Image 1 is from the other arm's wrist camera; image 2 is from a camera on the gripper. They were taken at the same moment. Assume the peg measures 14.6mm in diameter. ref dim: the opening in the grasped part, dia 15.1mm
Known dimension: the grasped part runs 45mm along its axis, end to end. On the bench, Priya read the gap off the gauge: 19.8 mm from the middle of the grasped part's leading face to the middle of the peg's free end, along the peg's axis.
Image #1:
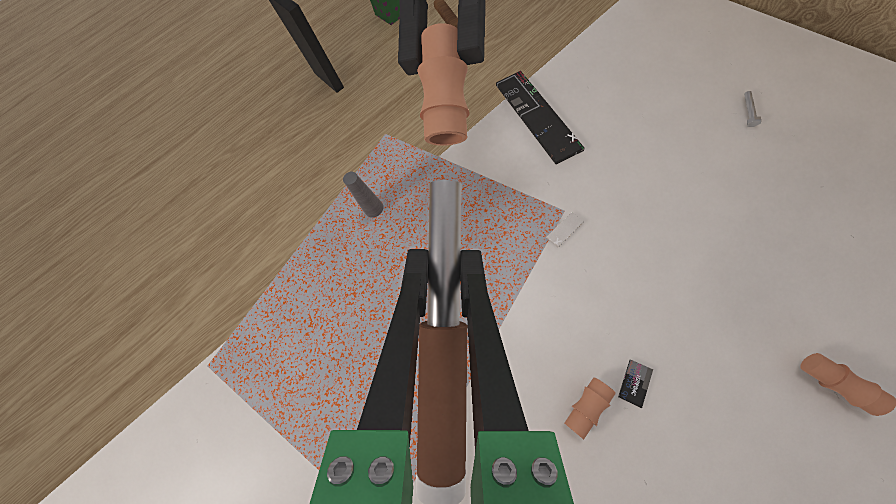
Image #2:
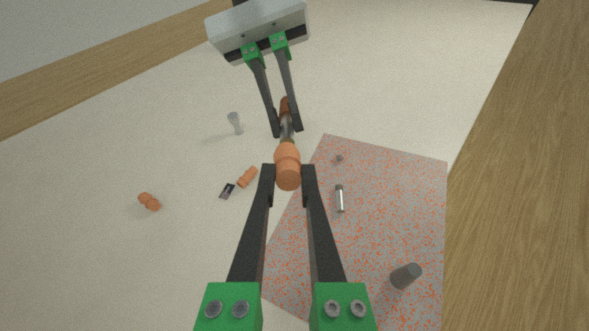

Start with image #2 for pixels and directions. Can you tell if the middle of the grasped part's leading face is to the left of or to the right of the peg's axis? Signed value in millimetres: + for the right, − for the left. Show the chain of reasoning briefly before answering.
Leading end at (286, 152), peg at (287, 143)
Gap along the axis ≈ 19.8 mm
Pushed straight on, it lands at (286, 141)
Its miss has a component of 0.7 px to the left
Scale that way ≈ 1.06 px/mm
Offset = 0.7 / 1.06 = 0.7 mm
Answer: -0.7

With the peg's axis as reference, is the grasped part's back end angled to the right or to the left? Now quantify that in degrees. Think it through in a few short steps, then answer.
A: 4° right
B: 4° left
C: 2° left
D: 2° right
Leading end at (286, 152)
30 mm back along its center line: (287, 169)
If it were straight, that would be at (286, 172)
The difference has a component of 1.6 px to the right
At about 1.36 px/mm, that's 1.6 / 1.36 = 1.2 mm
Its back end leans asin(1.2 / 30) = 2° that way, so its leading end points to the left
Answer: D

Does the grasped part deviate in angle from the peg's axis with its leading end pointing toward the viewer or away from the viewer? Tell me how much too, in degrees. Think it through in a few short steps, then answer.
If it were straight, the grasped part would be seen about 30° from end-on
It's seen about 25° from end-on
Its back end leans 30 - 25 = 5° toward the viewer, so its leading end points away from the viewer
Answer: 5° away

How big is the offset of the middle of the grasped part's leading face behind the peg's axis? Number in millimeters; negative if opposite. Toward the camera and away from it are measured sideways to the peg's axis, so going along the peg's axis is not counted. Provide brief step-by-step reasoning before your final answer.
Image #2: leading end at (286, 152), peg at (287, 143)
Image #1: leading end at (445, 139), peg at (445, 184)
Let g be the gap along the axis, d the offset away from image #2's camera, and s the offset to the right in image #2
s ≈ -0.6 mm
In image #2 it looks 7.1 mm out along the axis: 0.46 g + 0.89 d = 7.1
In image #1 it looks 19.8 mm out along the axis: 0.97 g - 0.22 d - 0.08 s = 19.8
Solving: g = 19.8 mm, d = -2.3 mm
Answer: -2.3
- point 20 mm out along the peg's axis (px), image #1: (446, 140)
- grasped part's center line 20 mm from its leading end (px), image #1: (443, 94)
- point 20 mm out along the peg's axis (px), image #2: (287, 154)
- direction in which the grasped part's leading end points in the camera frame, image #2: [-0.07, -0.48, 0.88]
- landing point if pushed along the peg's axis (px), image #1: (445, 182)

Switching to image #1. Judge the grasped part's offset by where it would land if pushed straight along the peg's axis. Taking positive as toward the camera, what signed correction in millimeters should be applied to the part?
-2.3 mm

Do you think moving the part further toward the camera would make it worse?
Yes
